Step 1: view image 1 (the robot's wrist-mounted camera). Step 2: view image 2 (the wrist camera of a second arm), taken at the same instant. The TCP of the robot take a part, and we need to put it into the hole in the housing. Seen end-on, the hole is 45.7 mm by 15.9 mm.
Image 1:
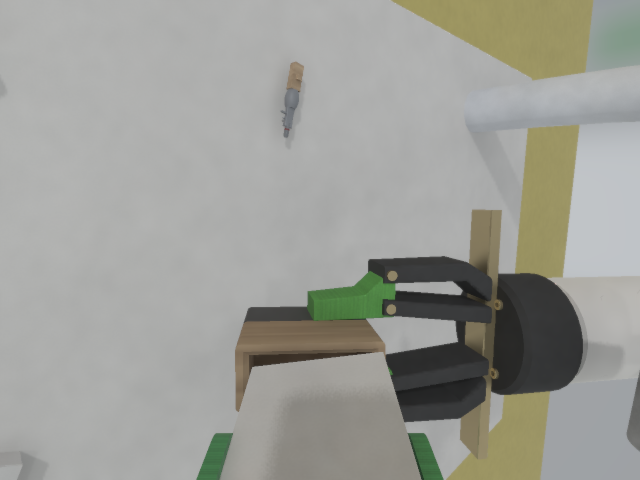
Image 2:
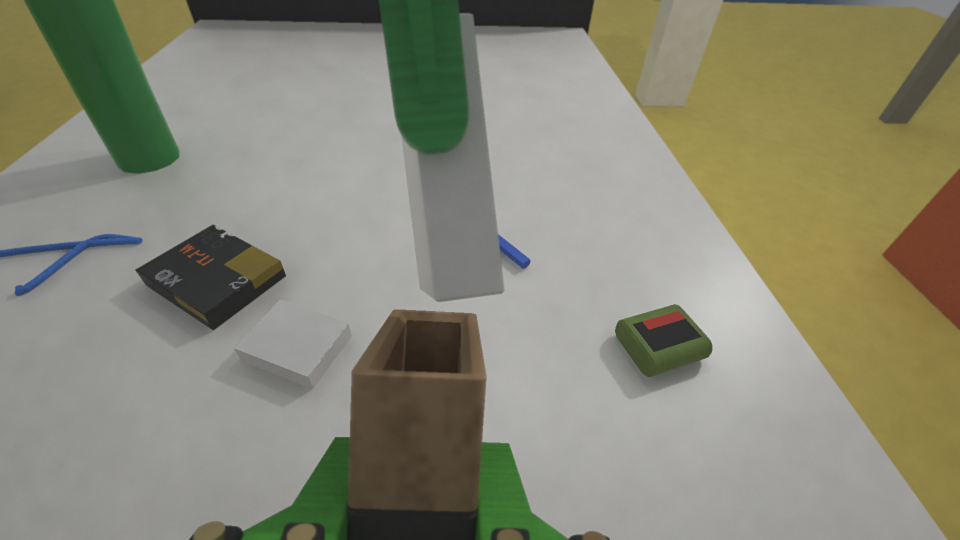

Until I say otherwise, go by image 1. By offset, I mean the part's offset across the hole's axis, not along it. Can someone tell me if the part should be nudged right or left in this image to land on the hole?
It should be nudged left.

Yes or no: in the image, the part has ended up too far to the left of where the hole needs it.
No

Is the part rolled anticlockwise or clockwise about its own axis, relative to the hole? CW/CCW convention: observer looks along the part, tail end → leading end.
anticlockwise

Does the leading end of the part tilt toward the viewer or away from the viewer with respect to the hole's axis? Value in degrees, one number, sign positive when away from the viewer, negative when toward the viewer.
-9

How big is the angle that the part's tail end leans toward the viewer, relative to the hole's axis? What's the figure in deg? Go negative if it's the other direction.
-9

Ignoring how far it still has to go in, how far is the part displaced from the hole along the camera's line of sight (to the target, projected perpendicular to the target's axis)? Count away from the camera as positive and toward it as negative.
-5.1 mm

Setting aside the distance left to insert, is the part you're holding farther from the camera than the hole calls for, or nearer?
Nearer

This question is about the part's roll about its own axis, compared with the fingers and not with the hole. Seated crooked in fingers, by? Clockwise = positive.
-8°

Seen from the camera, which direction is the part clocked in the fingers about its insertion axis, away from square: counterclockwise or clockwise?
counterclockwise

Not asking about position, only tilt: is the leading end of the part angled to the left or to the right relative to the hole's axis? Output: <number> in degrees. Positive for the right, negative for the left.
+8
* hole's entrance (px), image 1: [311, 376]
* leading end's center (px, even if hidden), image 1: [320, 376]
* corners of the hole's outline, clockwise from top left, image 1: [248, 357], [373, 353], [371, 394], [248, 399]
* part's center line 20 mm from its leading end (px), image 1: [320, 419]
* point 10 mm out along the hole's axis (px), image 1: [314, 389]
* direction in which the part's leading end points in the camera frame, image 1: [0.00, -0.26, 0.97]
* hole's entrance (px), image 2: [429, 335]
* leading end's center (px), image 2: [454, 291]
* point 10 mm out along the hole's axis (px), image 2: [431, 295]
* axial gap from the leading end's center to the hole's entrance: 11.6 mm
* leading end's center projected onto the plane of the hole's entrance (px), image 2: [451, 339]
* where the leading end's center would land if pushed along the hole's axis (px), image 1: [316, 361]

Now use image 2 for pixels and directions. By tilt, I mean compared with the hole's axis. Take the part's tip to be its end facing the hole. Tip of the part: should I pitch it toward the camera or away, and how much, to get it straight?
Away, 6°
